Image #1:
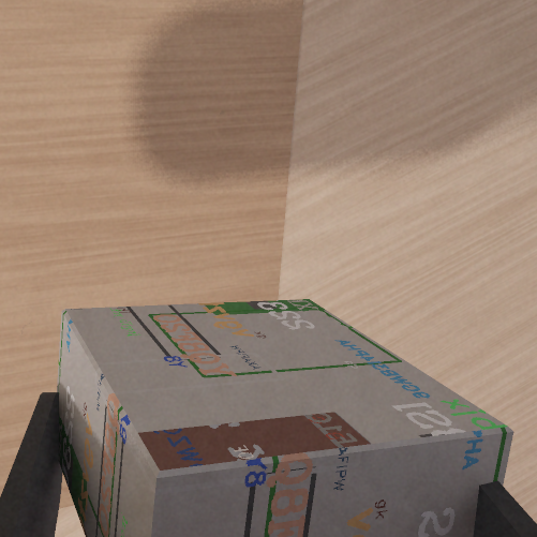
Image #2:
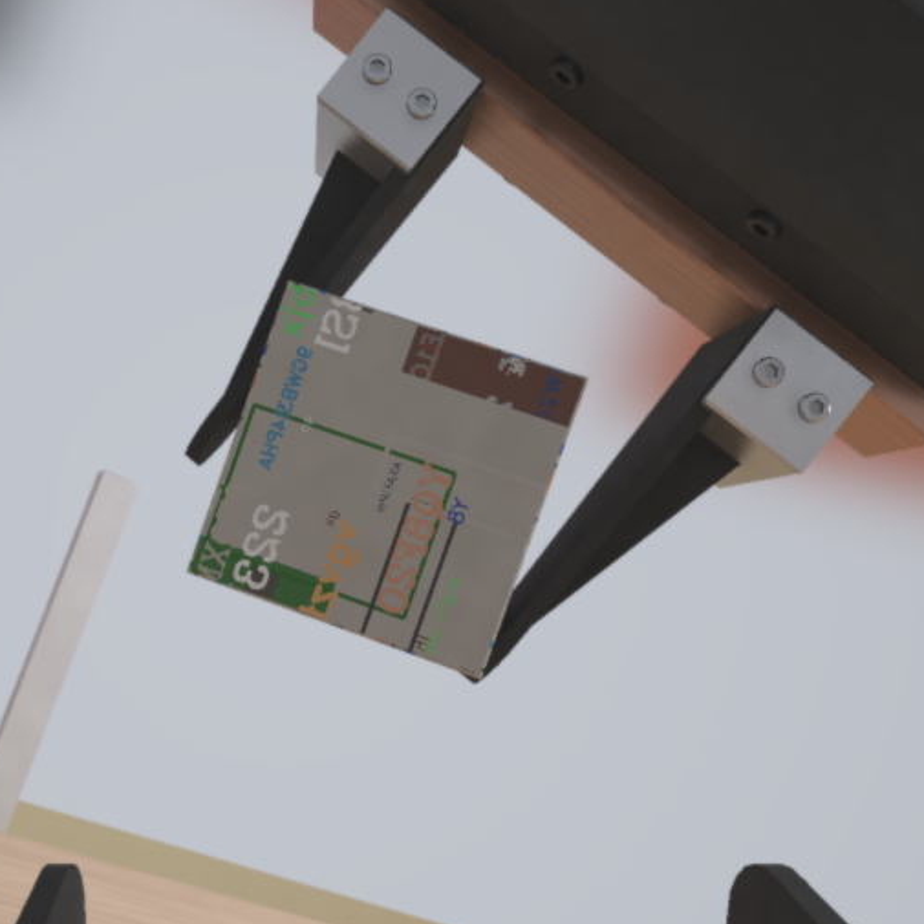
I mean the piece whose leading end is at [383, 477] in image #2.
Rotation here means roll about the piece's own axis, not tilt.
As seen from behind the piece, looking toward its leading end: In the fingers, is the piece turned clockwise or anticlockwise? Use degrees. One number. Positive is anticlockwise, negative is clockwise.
-19
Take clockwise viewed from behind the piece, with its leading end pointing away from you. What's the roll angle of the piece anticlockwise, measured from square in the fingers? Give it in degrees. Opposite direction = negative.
-19
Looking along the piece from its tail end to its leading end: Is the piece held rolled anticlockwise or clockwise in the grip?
Clockwise
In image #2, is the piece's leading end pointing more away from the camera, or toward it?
Toward
